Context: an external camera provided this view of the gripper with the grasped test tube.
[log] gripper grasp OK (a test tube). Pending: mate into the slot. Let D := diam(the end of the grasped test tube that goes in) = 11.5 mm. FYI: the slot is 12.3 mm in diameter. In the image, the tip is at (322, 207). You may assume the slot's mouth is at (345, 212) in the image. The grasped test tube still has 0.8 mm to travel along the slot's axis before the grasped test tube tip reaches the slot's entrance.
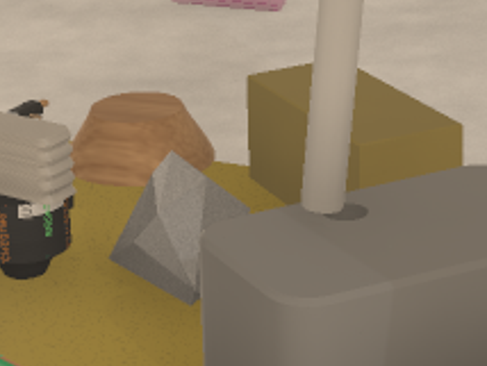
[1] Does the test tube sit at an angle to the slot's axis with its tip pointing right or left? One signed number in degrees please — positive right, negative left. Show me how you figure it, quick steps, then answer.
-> Tip at (322, 207)
50 mm back along its center line: (338, 29)
If it were straight, that would be at (320, 33)
The difference has a component of 18.5 px right
At about 3.9 px/mm, that's 18.5 / 3.9 = 4.7 mm
Its tail end leans asin(4.7 / 50) = 5° that way, so its tip points left
=> -5
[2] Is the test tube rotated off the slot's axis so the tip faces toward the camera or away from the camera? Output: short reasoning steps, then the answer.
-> Tip at (322, 207)
50 mm back along its center line: (338, 29)
If it were straight, that would be at (320, 33)
The difference has a component of 5.2 px away from the camera
At about 1.13 px/mm, that's 5.2 / 1.13 = 4.6 mm
Its tail end leans asin(4.6 / 50) = 5° that way, so its tip points toward the camera
=> Toward
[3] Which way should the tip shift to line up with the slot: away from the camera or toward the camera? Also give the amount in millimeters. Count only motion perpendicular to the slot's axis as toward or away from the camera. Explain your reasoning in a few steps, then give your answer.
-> Tip at (322, 207), slot at (345, 212)
Gap along the axis ≈ 0.8 mm
Pushed straight in, it lands at (322, 210)
Its miss has a component of 2.0 px away from the camera
Scale that way ≈ 1.41 px/mm
Offset = 2.0 / 1.41 = 1.4 mm
=> Toward, 1.4 mm
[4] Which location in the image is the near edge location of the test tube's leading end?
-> (322, 213)
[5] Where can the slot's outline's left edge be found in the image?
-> (322, 212)
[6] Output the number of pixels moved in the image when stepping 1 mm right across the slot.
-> 3.8
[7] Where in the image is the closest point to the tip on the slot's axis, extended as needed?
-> (345, 209)
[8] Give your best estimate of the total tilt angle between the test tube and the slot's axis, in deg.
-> 8°
